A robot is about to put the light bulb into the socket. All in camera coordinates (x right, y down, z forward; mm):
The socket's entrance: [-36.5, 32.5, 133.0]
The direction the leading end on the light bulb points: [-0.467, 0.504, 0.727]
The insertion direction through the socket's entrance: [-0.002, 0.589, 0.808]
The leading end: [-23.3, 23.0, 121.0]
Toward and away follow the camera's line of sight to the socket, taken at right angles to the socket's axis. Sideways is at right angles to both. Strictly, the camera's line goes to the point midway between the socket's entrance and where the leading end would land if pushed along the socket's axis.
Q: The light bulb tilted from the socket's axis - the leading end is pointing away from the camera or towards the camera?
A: away

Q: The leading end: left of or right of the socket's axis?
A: right

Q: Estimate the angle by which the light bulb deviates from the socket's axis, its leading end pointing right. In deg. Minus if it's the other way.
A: -23
